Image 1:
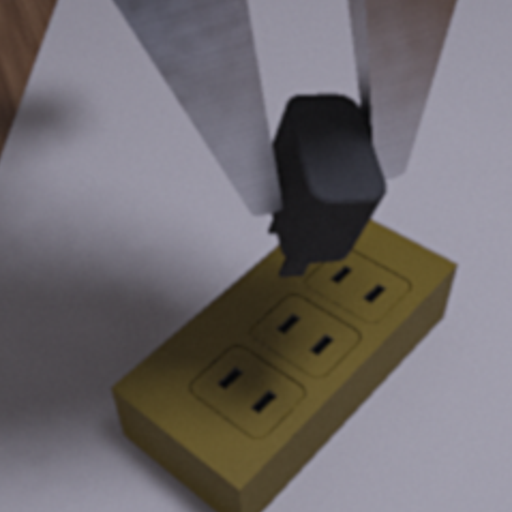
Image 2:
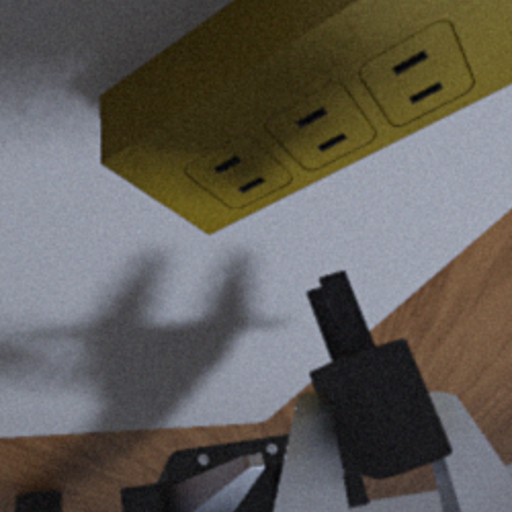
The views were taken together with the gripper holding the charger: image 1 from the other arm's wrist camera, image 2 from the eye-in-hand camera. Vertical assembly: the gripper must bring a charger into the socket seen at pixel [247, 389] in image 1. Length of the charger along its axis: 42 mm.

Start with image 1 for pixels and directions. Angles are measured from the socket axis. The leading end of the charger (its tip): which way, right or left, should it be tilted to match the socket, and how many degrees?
Right, 14°
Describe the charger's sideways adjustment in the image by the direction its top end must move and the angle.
Left, 14°
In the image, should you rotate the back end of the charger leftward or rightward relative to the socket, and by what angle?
Leftward, 14°
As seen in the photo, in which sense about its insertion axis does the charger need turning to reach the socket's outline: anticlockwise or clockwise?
anticlockwise
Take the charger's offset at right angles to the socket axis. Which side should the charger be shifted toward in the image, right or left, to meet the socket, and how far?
Left, 11 mm
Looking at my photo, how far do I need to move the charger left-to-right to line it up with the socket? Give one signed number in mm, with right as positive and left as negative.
-11 mm
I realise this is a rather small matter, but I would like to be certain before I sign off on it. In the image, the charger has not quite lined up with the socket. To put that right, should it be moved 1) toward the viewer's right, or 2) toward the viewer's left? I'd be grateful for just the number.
2
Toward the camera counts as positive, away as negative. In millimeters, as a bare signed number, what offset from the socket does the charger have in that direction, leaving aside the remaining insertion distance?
-13
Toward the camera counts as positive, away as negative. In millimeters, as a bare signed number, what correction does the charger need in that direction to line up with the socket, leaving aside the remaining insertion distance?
13
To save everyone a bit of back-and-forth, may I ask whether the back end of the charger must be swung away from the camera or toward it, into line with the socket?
Away
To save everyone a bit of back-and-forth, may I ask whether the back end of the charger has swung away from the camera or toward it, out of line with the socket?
Toward
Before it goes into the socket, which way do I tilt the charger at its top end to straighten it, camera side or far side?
Far side
